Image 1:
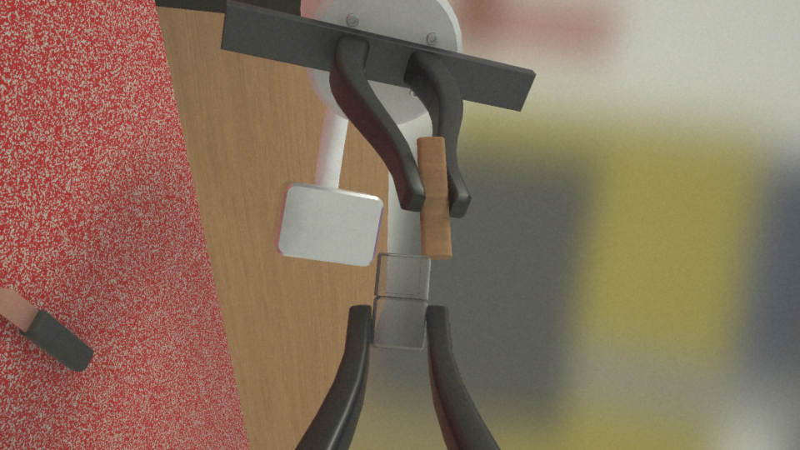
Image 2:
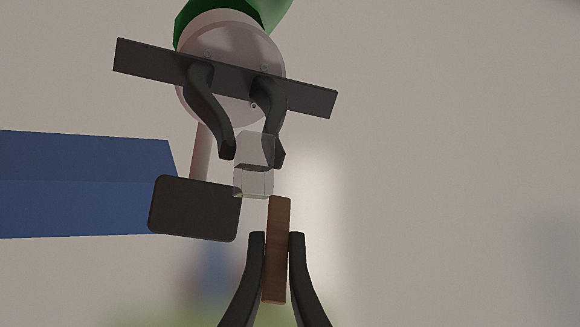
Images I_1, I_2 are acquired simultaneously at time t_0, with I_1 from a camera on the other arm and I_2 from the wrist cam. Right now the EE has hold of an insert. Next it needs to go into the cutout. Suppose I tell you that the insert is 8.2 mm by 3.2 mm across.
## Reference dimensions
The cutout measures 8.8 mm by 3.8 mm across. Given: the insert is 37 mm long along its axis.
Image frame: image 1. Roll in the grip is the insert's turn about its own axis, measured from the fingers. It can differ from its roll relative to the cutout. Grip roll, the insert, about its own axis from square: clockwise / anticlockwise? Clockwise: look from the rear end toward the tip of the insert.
clockwise

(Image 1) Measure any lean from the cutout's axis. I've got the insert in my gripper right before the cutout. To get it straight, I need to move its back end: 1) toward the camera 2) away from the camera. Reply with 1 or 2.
1

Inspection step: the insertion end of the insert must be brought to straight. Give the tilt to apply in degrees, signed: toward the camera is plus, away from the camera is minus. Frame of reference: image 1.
-14°

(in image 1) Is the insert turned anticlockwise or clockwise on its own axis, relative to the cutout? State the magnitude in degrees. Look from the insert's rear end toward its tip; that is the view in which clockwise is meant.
anticlockwise, 5°

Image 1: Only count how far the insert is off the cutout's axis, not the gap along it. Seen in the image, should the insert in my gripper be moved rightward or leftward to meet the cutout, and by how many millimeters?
Leftward, 8.5 mm

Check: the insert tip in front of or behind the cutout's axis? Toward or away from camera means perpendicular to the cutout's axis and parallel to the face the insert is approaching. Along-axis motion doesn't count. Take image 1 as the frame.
behind

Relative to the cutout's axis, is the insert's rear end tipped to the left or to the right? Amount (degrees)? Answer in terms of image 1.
left, 7°

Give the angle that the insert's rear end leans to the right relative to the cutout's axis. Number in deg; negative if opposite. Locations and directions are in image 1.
-7

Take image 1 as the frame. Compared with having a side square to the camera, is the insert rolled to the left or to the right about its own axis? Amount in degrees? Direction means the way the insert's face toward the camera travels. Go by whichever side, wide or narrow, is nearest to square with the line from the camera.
right, 4°
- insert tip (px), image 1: (437, 258)
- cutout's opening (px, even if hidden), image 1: (404, 255)
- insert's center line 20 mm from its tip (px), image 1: (433, 191)
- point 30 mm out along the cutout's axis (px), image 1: (414, 145)
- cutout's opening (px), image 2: (252, 196)
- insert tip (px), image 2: (280, 197)
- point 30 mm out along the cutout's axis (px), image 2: (249, 280)
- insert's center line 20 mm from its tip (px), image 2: (276, 251)
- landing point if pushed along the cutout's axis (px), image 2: (280, 195)
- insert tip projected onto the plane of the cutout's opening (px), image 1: (436, 260)
